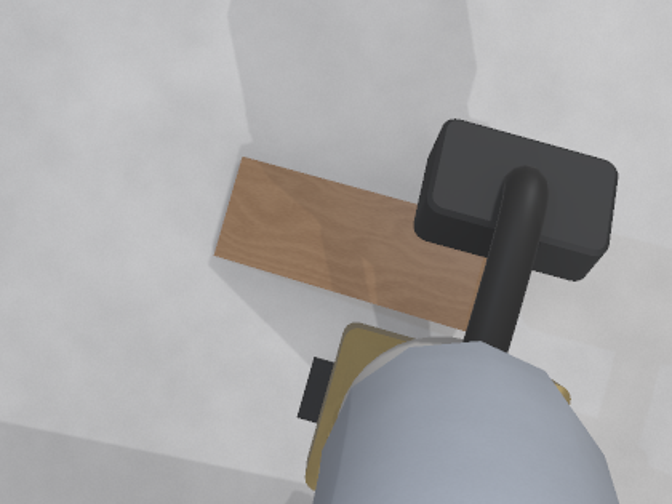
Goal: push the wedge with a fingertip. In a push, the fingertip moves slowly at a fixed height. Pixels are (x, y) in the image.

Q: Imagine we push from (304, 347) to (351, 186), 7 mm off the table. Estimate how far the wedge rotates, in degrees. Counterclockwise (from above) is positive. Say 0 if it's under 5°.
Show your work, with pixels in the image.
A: In the image, it goes mostly up.
The center of mass is at (386, 251).
The push's line passes left of the center of mass.
Pushing up, left of the center of mass, turns it clockwise.
Answer: -41
